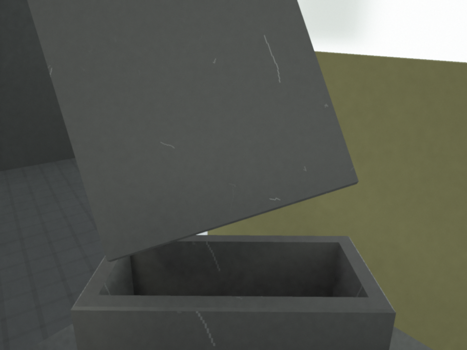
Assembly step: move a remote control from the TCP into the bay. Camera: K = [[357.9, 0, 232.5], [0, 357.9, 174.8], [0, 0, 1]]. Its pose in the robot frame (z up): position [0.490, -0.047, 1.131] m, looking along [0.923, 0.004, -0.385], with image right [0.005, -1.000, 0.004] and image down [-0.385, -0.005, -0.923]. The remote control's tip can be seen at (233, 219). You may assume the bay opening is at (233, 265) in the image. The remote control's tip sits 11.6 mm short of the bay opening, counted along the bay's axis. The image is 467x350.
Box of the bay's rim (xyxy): [97, 240, 368, 297]
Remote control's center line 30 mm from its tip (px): (179, 52)
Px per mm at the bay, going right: 5.3
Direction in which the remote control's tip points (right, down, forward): [0.31, 0.95, -0.04]
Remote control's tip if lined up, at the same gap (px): (233, 209)
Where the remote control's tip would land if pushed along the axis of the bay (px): (233, 278)
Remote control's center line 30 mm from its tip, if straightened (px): (234, 27)
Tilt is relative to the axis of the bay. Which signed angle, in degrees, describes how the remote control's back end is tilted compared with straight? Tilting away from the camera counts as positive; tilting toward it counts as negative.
+22°
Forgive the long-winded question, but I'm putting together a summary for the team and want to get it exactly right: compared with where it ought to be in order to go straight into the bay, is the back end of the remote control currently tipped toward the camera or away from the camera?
Away
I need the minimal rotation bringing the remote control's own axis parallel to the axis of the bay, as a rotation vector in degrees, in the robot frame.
[19, -21, -1]
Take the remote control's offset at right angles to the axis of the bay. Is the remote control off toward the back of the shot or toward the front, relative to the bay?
Toward the front
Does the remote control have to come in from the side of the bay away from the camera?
No
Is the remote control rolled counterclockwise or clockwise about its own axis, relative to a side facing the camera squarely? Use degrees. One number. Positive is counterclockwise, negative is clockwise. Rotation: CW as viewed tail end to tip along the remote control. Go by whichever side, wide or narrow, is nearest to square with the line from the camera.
-7
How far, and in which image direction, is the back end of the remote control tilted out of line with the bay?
18° to the left
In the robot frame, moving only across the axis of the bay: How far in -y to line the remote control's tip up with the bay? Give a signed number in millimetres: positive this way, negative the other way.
0.0
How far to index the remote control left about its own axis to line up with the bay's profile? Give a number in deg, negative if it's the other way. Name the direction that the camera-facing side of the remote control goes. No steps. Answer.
-2
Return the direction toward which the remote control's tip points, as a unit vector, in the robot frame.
[-0.40, -0.31, -0.86]
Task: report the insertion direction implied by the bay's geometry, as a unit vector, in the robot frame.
[-0.06, 0.00, -1.00]
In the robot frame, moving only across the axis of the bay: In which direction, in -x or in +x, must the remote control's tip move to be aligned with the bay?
+x
